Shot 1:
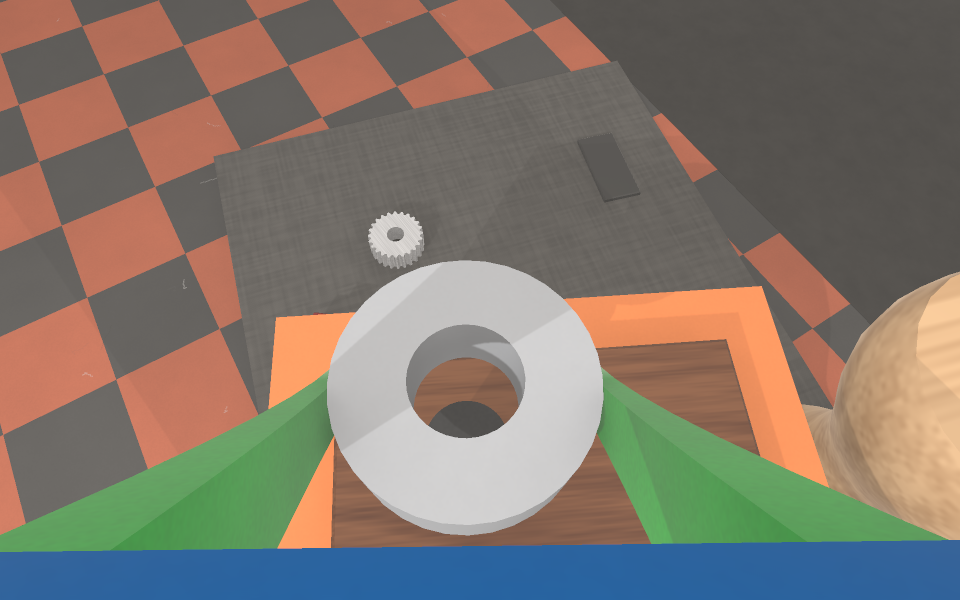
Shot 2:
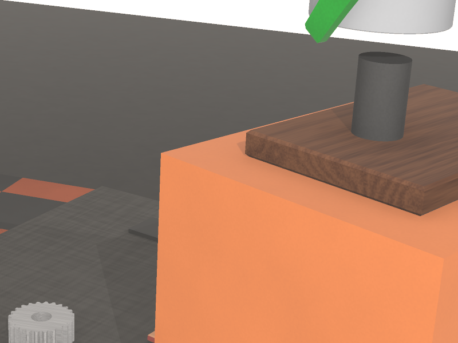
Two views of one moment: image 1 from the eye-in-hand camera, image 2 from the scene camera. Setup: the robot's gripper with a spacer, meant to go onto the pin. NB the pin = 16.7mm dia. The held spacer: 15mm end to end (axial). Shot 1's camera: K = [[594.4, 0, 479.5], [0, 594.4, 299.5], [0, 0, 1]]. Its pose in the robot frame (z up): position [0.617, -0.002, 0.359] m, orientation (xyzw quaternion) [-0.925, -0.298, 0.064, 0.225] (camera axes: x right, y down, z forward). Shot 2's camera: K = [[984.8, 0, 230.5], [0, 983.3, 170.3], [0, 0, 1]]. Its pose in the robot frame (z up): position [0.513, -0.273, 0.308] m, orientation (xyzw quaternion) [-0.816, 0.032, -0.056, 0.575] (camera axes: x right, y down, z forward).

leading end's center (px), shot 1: [466, 406]
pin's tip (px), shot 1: [466, 441]
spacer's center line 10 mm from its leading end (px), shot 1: [465, 388]
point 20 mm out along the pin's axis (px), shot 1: [466, 412]
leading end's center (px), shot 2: [379, 19]
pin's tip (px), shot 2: [385, 57]
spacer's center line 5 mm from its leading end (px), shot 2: [381, 3]
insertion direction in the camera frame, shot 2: [-0.06, 0.94, 0.33]
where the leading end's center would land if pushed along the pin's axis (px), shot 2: [376, 55]
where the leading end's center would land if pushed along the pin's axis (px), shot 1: [466, 423]
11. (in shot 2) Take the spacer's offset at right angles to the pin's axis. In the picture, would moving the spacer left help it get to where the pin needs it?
No
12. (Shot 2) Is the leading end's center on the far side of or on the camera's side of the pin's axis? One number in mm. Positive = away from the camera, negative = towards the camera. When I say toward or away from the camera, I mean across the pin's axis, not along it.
2.2
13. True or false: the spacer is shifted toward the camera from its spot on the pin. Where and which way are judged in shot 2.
False
